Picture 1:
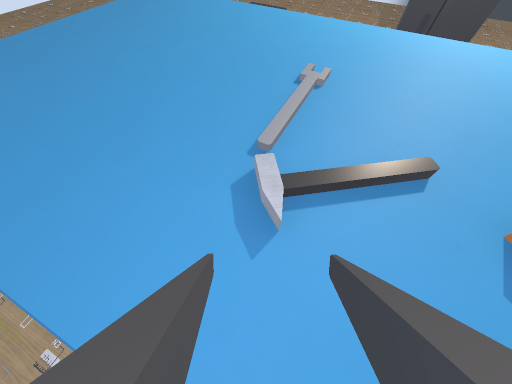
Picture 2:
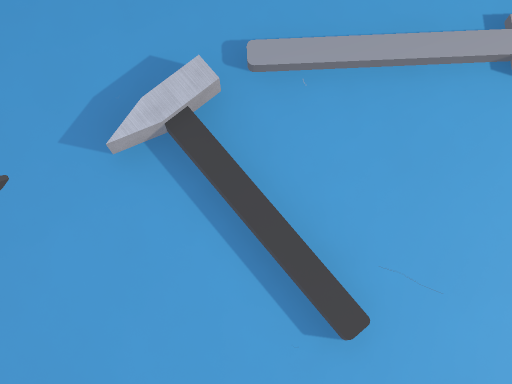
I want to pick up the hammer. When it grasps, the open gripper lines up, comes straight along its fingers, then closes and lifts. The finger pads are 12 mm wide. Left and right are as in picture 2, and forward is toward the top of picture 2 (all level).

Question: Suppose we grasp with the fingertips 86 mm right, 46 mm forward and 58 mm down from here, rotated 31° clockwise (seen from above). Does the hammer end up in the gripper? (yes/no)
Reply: no
